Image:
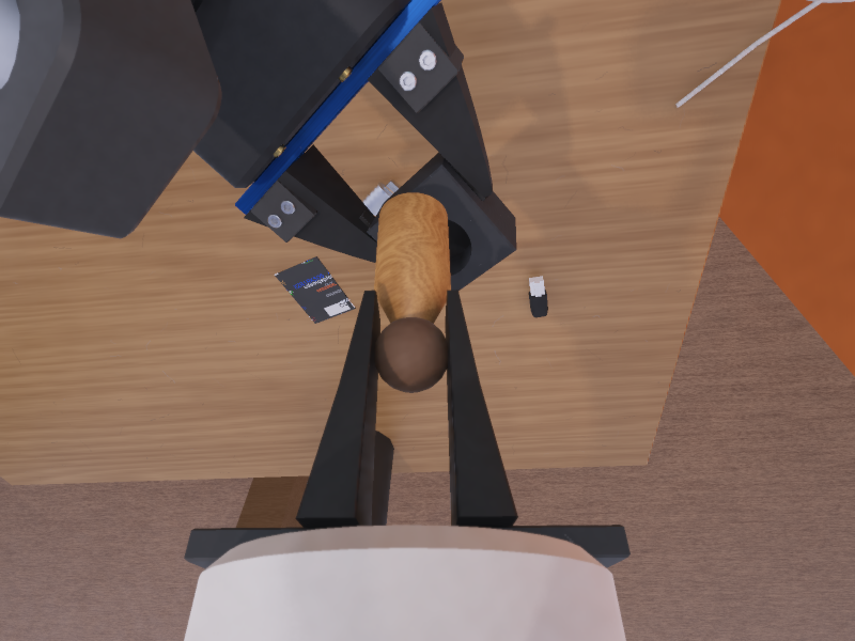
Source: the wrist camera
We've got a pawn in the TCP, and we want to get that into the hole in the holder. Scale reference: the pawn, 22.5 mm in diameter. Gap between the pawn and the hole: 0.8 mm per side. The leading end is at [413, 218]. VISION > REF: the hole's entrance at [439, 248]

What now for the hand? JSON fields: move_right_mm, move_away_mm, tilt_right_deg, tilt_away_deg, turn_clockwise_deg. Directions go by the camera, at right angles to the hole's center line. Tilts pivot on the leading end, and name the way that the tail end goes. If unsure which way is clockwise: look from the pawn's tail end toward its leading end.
{"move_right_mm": 11.8, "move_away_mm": 14.2, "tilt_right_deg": -13, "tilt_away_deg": -17, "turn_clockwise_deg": 0}
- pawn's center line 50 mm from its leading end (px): [411, 347]
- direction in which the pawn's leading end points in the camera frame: [-0.01, -0.82, 0.58]
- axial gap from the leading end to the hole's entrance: 13.6 mm
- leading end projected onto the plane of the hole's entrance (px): [419, 203]
